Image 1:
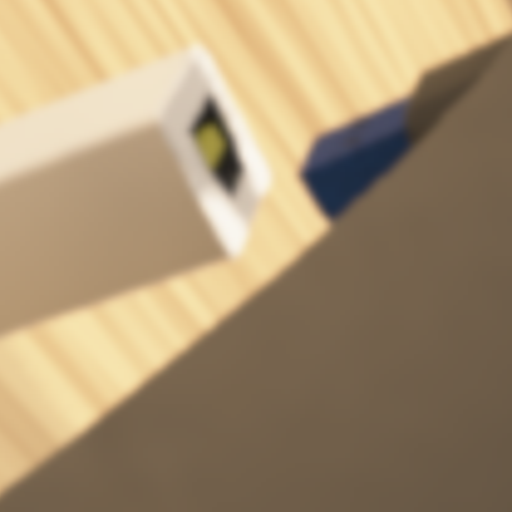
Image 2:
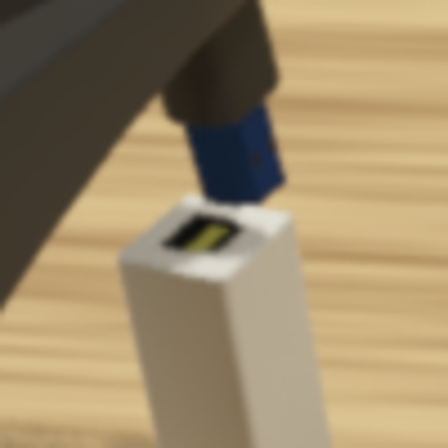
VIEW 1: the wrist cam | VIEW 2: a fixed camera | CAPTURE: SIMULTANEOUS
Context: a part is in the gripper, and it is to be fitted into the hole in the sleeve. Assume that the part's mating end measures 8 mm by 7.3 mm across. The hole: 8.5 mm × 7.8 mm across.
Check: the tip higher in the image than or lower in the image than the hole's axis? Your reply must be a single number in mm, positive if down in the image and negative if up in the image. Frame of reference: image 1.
6.8

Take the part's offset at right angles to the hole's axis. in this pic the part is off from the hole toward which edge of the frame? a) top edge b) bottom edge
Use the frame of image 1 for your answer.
b

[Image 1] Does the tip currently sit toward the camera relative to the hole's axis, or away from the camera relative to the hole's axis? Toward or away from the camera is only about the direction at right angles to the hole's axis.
Away

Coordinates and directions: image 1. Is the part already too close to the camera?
No
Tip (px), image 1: (323, 188)
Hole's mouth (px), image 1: (219, 147)
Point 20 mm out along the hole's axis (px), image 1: (414, 75)
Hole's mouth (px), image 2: (204, 234)
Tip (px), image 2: (249, 191)
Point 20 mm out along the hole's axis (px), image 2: (175, 86)
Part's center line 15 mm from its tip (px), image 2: (218, 77)
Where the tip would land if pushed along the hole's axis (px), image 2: (258, 244)
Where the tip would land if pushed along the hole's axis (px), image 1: (255, 212)
